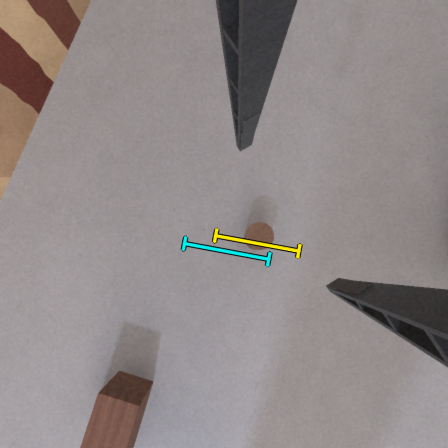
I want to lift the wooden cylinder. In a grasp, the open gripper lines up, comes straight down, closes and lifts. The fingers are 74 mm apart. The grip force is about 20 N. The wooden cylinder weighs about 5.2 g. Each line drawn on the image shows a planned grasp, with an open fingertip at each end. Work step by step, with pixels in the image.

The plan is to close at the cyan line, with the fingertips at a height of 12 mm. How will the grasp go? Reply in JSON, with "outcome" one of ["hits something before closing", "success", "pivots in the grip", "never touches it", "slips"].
Open fingertips: (184, 243) and (268, 259)
Way in: clear.
Between the pads: nothing. They close 2 mm to the side of it.
Answer: {"outcome": "never touches it"}
